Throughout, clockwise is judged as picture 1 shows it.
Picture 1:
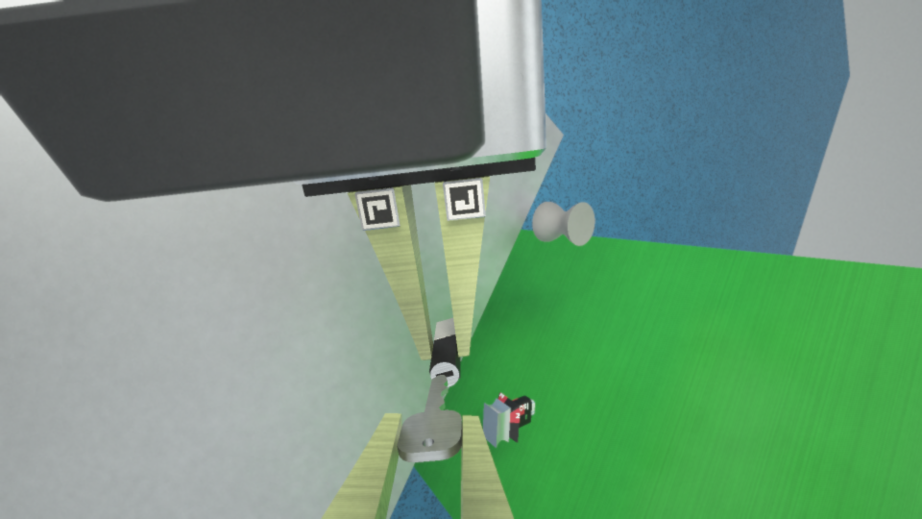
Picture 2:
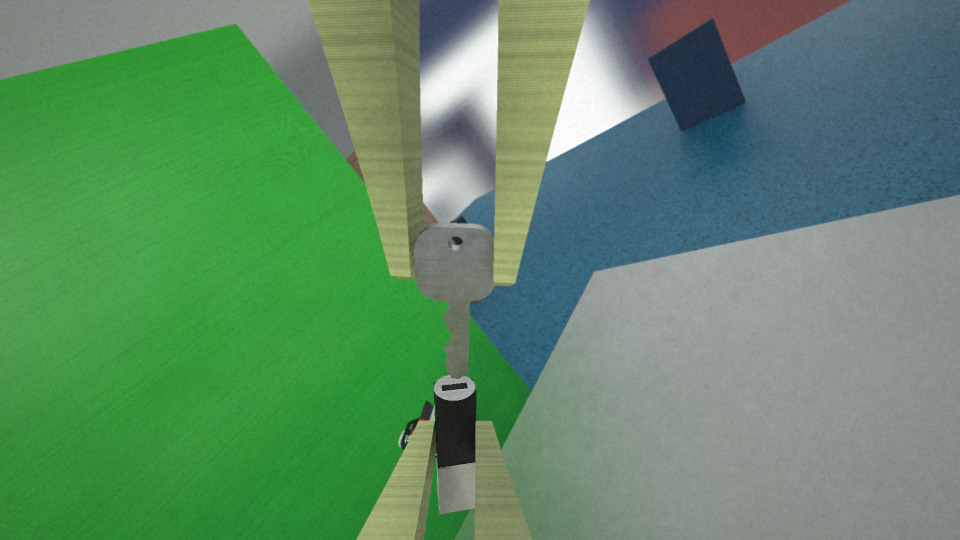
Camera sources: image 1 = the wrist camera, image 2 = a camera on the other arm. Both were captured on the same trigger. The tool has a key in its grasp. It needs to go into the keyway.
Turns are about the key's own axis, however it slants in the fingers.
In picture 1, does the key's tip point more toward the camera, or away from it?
Away
